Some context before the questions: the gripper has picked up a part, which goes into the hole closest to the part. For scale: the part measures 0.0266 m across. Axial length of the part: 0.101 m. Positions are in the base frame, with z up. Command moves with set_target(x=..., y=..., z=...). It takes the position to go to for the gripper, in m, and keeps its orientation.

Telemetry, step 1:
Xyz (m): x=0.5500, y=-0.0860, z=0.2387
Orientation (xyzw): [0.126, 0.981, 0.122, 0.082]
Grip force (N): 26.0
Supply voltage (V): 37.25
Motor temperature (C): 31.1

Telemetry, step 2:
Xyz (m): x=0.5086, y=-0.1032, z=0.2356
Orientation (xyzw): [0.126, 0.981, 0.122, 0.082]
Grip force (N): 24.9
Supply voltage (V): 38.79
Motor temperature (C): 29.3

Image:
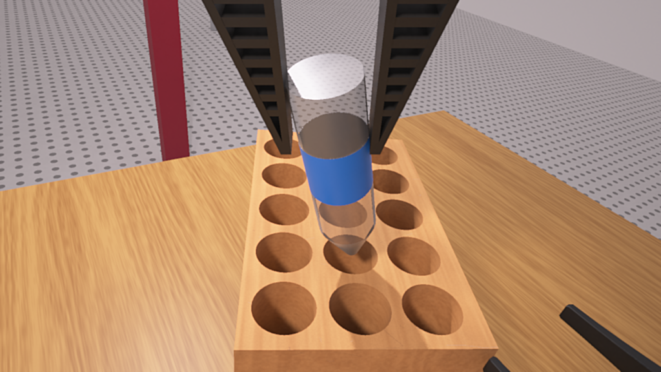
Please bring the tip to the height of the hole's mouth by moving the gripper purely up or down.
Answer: set_target(x=0.5086, y=-0.1032, z=0.2321)
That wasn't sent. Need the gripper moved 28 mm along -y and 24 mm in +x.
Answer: set_target(x=0.5326, y=-0.1312, z=0.2356)
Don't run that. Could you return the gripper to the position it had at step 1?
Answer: set_target(x=0.5500, y=-0.0860, z=0.2387)
